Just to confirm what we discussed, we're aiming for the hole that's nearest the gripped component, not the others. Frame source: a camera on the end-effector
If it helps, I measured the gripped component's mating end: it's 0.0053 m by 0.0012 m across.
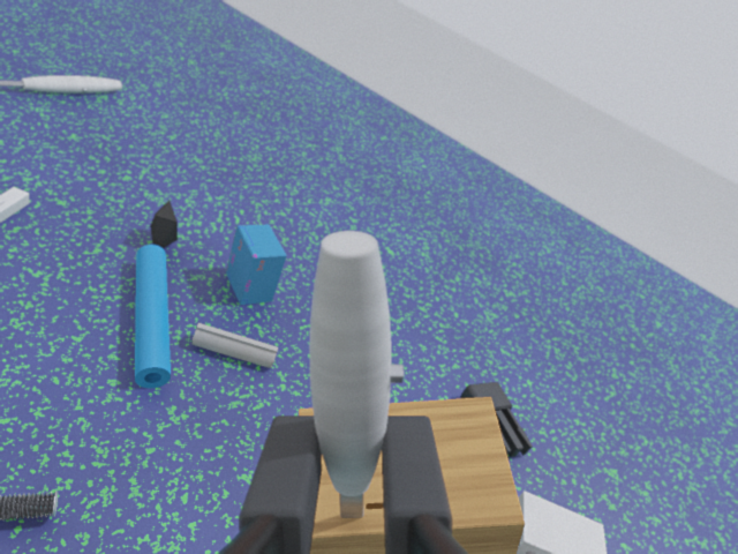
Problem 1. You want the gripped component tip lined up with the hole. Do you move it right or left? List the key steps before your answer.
Tip at x=351, y=515, hole at x=377, y=505
Gap along the axis ≈ 0.2 mm
Pushed straight in, it lands at x=351, y=516
Its miss has a component of 26.6 px left
Scale that way ≈ 4.53 px/mm
Offset = 26.6 / 4.53 = 5.9 mm
Answer: Right
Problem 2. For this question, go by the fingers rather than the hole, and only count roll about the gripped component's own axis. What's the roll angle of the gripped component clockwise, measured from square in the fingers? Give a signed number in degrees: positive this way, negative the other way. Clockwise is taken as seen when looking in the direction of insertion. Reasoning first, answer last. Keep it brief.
Across its tip, its midline runs from x=339, y=515 to x=363, y=515
Square in the fingers, that would run from x=339, y=515 to x=363, y=515
So it's rolled about 0°
Answer: 0
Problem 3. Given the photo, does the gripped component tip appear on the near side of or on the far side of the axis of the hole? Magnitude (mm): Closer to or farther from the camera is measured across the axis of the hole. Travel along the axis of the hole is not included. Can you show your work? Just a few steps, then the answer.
Tip at x=351, y=515, hole at x=377, y=505
Gap along the axis ≈ 0.2 mm
Pushed straight in, it lands at x=351, y=516
Its miss has a component of 7.8 px to the near side
Scale that way ≈ 4.36 px/mm
Offset = 7.8 / 4.36 = 1.8 mm
Answer: Near side, 1.8 mm
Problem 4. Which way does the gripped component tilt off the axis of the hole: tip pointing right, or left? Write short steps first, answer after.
Tip at x=351, y=515
50 mm back along its center line: x=350, y=363
If it were straight, that would be at x=334, y=364
The difference has a component of 15.8 px right
At about 6.2 px/mm, that's 15.8 / 6.2 = 2.5 mm
Its back end leans asin(2.5 / 50) = 3° that way, so its tip points left
Answer: Left
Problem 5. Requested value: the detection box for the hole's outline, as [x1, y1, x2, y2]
[365, 502, 389, 509]
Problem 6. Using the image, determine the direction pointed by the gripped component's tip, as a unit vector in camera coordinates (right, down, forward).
[-0.02, 0.77, 0.64]
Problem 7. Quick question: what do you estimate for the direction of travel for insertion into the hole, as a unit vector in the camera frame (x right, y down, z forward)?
[0.03, 0.76, 0.64]
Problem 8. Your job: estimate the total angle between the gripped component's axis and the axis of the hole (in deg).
3°
